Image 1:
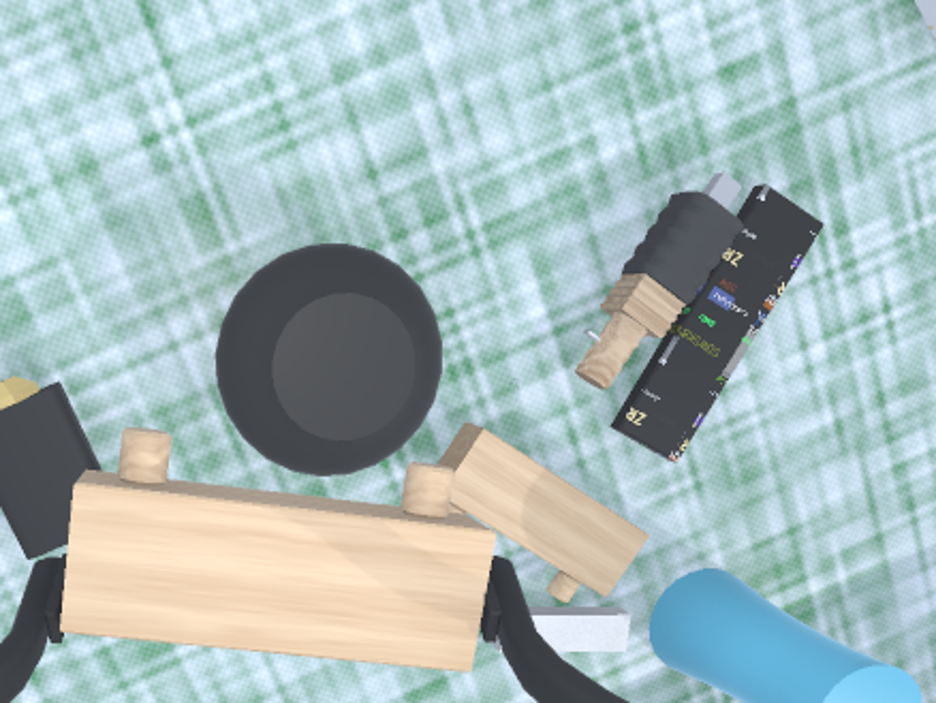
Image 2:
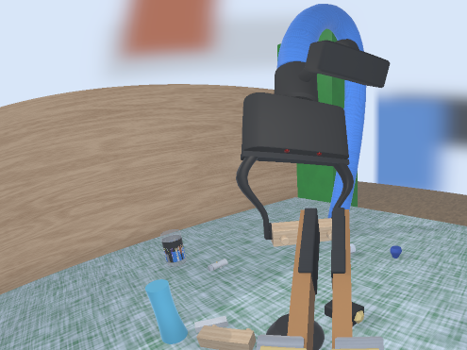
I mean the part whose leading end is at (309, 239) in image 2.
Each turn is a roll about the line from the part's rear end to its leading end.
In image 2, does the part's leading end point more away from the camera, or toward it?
Toward

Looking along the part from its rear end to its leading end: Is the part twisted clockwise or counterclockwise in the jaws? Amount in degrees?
Clockwise, 6 degrees

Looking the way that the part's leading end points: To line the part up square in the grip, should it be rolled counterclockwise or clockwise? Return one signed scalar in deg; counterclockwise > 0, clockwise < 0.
6
